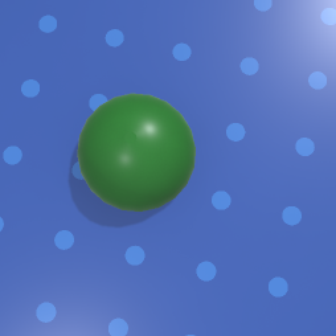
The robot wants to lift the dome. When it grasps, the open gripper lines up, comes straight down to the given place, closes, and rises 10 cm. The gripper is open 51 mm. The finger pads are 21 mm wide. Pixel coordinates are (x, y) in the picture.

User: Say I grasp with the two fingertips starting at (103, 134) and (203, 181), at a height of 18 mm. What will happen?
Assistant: A finger hits the dome on the way in.
